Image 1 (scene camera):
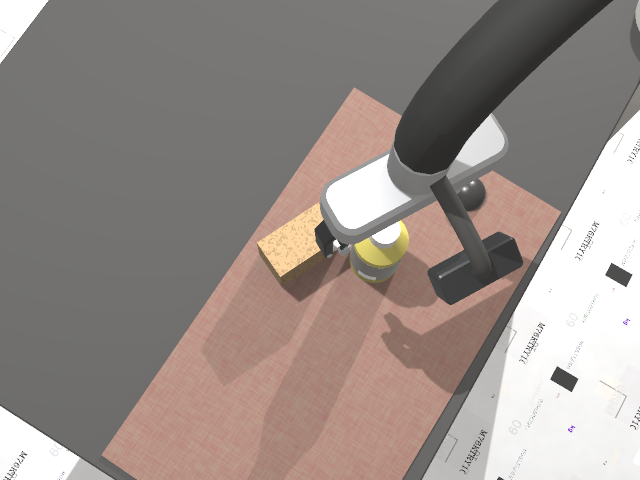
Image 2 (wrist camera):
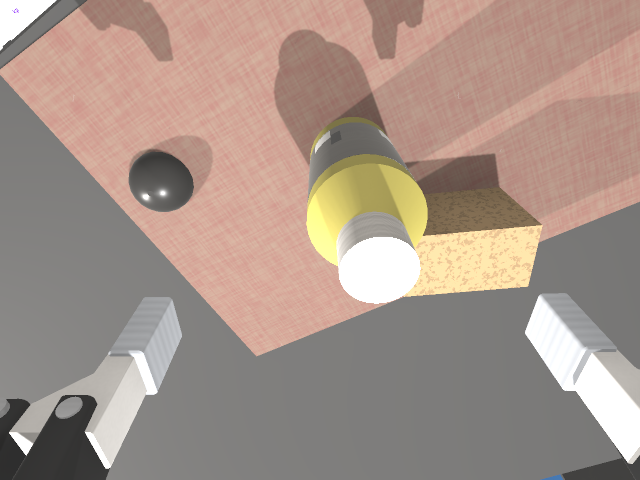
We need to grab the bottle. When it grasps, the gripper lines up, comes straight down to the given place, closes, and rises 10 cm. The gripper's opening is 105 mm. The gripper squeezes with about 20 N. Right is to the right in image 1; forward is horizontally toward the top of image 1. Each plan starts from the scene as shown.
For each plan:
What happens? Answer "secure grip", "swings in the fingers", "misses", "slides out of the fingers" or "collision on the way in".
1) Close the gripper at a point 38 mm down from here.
secure grip
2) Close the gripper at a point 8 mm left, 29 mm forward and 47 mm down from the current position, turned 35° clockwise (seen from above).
misses
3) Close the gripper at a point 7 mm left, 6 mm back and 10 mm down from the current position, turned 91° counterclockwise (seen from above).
misses
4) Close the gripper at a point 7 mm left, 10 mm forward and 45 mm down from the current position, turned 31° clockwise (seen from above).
slides out of the fingers
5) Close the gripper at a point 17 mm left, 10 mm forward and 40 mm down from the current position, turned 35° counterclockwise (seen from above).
slides out of the fingers
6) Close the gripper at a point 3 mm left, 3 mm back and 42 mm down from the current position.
secure grip
